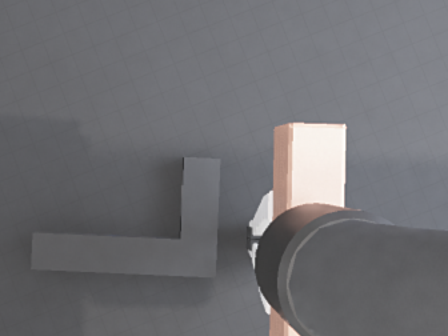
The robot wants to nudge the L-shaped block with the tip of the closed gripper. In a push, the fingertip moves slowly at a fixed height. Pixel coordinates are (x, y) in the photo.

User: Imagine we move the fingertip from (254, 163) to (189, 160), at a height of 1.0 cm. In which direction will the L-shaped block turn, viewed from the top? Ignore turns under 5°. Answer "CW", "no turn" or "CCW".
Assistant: CCW
